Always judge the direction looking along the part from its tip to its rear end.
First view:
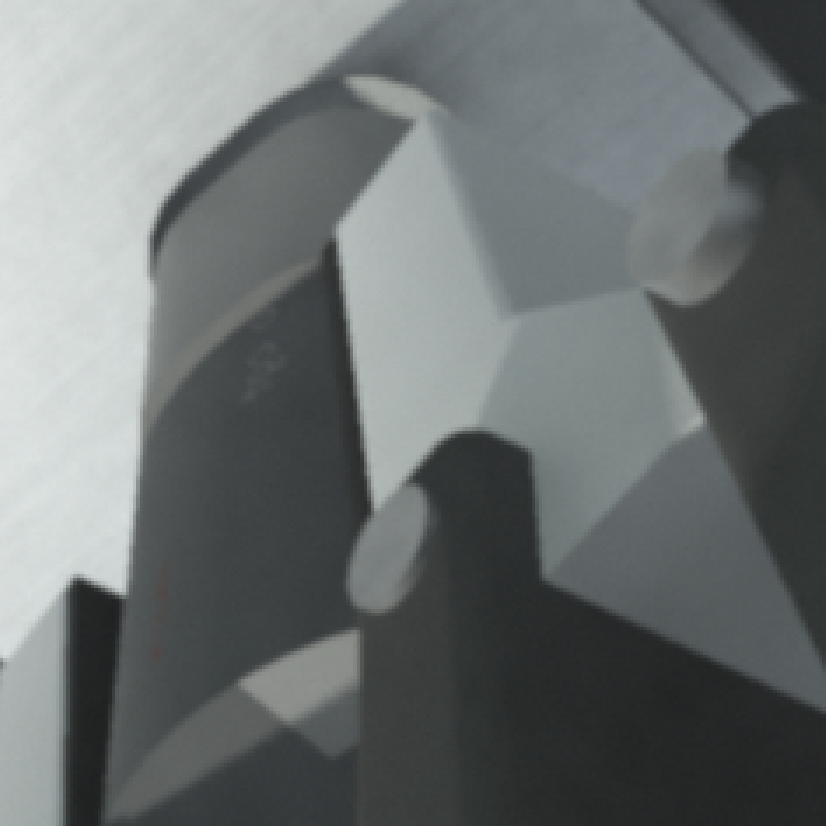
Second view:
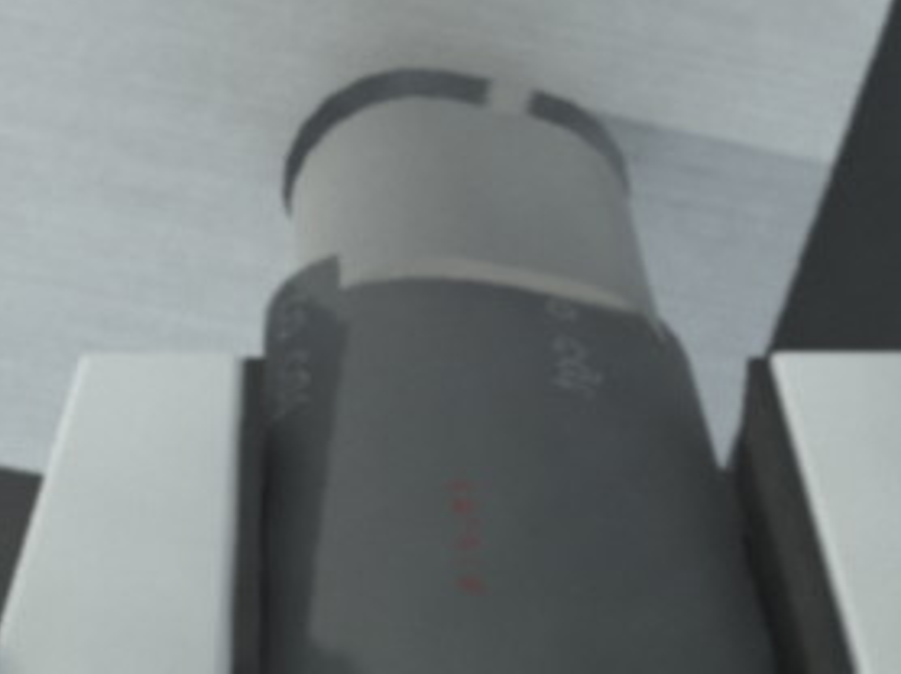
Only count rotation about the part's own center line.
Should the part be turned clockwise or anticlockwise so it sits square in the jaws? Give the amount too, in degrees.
clockwise, 14°

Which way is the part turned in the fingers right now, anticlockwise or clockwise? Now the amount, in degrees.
anticlockwise, 14°
